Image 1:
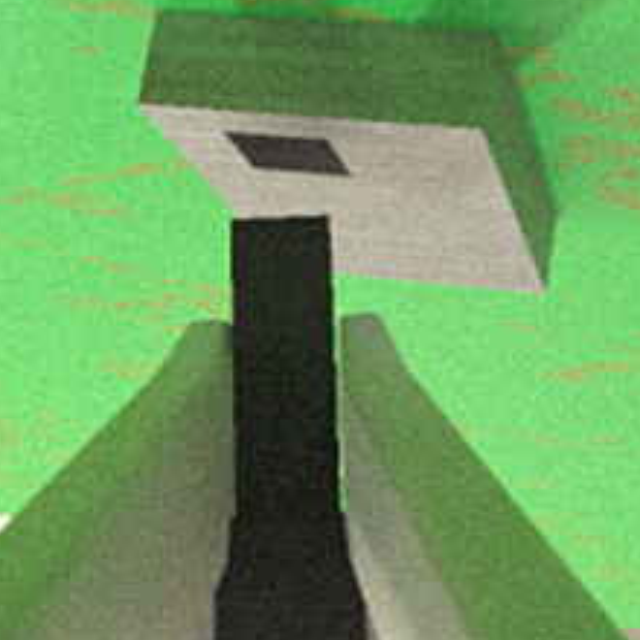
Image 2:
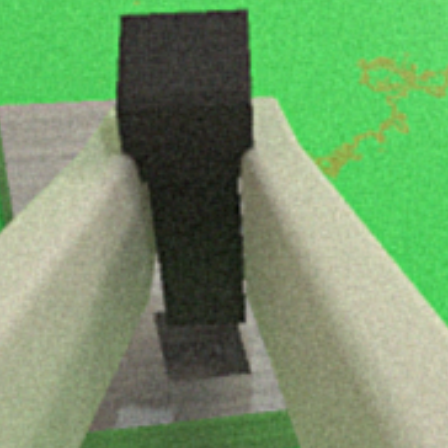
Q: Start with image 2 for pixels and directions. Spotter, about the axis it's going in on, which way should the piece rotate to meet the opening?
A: Counterclockwise
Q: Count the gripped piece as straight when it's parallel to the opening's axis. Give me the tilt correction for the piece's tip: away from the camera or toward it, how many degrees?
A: Toward the camera, 5°
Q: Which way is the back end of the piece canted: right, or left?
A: It's canted left.
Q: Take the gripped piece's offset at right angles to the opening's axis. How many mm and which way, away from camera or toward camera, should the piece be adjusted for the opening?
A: 2.2 mm toward the camera.
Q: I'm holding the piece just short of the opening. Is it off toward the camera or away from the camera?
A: It's off away from the camera.
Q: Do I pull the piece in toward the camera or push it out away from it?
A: Pull it in toward the camera, 2.2 mm.
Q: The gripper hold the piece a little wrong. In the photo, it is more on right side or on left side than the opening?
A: Left side
